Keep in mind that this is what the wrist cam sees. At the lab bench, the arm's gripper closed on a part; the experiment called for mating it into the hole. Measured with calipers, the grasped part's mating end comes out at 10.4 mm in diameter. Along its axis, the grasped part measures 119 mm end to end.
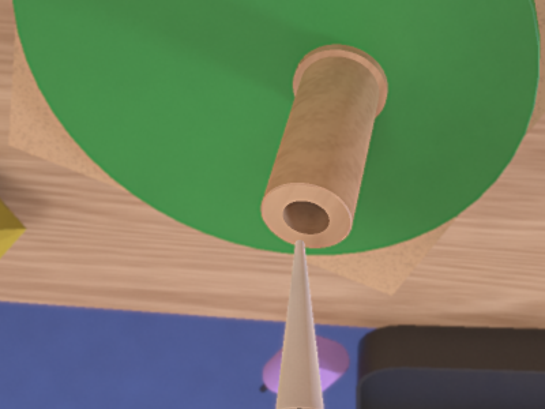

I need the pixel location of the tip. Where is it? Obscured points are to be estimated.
(299, 242)
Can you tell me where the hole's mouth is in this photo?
(305, 217)
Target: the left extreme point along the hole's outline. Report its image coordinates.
(282, 211)
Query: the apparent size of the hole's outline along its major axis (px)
48 px
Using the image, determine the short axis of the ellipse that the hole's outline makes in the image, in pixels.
32 px
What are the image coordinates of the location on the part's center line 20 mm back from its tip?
(299, 311)
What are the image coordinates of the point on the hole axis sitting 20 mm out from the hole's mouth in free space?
(289, 281)
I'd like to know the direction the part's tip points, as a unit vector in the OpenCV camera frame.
[0.00, -0.80, 0.60]
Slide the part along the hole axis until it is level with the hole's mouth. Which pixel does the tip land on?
(305, 221)
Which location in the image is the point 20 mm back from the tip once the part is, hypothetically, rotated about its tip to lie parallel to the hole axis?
(282, 309)
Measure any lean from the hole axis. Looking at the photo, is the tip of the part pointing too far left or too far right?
It's pointing too far left.
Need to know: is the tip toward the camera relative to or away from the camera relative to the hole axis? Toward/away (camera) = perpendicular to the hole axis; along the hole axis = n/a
away
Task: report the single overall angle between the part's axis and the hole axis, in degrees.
11°
